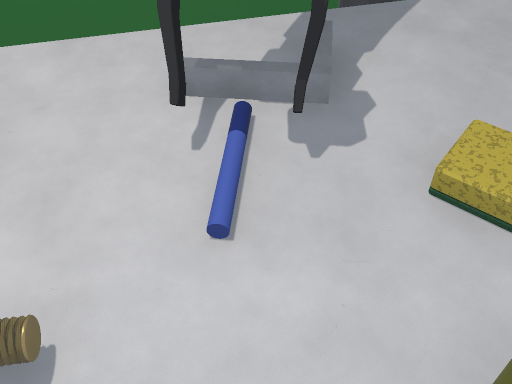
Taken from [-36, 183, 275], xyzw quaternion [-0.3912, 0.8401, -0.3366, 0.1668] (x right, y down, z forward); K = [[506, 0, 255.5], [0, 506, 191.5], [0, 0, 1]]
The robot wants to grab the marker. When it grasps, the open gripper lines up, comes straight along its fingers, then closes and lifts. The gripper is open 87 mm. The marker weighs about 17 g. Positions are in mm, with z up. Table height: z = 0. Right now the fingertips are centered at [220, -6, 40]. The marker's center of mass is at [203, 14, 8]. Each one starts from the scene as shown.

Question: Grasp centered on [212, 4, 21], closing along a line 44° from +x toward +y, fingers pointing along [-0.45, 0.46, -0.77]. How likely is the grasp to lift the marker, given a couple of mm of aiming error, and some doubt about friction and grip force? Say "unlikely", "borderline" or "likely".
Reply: borderline

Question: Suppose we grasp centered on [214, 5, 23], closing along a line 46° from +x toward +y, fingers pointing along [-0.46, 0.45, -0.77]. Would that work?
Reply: No.

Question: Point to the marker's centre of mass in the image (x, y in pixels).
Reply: [232, 162]

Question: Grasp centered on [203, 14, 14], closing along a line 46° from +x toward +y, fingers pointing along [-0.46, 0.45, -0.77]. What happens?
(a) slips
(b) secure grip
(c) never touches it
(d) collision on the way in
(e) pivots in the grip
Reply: b

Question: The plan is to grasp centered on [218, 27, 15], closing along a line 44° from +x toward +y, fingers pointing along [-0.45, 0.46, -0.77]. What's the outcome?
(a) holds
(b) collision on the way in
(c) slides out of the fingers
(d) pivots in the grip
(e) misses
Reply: a

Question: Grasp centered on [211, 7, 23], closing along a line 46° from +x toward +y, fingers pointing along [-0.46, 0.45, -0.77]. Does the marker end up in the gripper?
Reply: No.

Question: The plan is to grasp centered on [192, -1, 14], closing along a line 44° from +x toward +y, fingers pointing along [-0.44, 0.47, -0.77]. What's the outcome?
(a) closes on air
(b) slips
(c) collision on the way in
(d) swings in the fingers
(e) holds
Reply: e

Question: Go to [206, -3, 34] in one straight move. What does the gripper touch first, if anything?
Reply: Nothing

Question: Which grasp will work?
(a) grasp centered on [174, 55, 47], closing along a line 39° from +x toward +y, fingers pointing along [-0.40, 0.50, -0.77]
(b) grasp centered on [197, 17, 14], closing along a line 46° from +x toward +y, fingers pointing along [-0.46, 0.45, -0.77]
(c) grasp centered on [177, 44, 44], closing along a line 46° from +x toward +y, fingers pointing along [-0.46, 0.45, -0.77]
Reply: (b)

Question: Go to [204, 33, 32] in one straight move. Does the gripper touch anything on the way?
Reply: No.

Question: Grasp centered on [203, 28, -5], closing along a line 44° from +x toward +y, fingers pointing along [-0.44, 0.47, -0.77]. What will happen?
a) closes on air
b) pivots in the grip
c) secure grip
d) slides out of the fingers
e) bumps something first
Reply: e

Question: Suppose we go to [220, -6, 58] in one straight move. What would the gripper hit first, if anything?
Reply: Nothing
